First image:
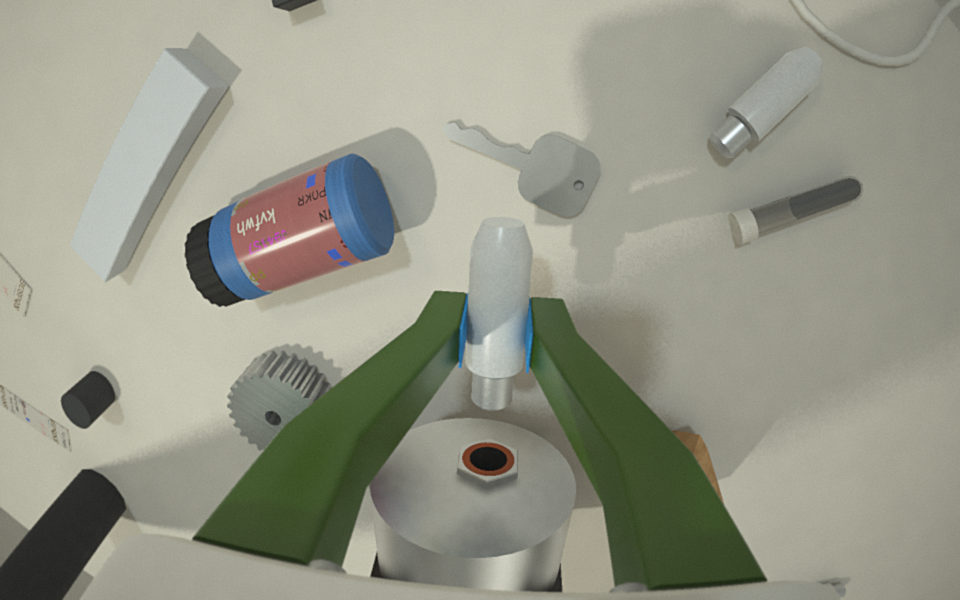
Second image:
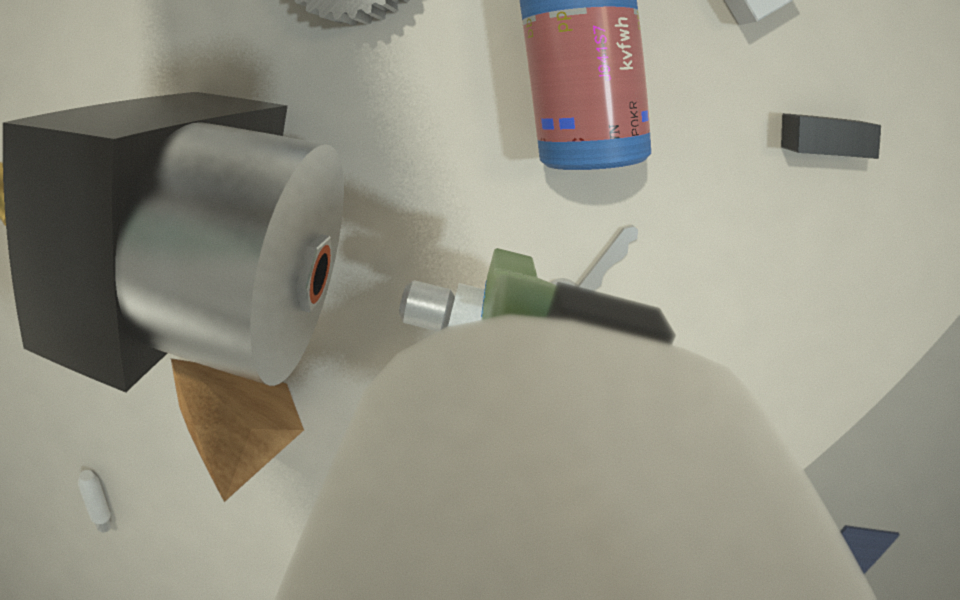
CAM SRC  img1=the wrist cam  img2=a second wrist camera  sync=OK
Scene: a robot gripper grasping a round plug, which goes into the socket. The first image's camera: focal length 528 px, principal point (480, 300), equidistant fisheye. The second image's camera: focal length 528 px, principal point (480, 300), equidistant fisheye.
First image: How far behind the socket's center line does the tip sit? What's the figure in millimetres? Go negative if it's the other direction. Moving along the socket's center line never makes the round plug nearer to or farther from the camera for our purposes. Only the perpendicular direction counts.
-4
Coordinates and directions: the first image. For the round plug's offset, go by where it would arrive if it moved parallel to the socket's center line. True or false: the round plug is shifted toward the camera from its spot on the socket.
True
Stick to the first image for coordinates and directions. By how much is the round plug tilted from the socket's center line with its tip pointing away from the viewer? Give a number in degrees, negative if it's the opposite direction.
0
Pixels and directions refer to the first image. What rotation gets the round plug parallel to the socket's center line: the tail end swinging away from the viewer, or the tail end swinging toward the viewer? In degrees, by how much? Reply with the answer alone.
0°
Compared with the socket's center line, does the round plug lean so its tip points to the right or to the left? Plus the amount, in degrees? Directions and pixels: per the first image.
0°
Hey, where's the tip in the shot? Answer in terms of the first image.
(491, 403)
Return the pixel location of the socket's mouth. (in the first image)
(488, 458)
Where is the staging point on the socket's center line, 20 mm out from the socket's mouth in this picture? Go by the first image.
(491, 410)
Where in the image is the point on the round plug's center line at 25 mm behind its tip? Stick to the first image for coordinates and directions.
(496, 328)
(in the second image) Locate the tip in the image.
(402, 300)
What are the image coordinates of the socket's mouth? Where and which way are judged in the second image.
(320, 274)
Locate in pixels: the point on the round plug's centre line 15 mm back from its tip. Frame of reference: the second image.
(455, 312)
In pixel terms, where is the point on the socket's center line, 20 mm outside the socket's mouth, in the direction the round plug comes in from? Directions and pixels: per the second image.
(386, 290)
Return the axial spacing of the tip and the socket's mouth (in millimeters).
26
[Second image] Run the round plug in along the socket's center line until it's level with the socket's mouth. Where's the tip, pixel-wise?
(315, 278)
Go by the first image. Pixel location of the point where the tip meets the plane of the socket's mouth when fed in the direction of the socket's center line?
(486, 466)
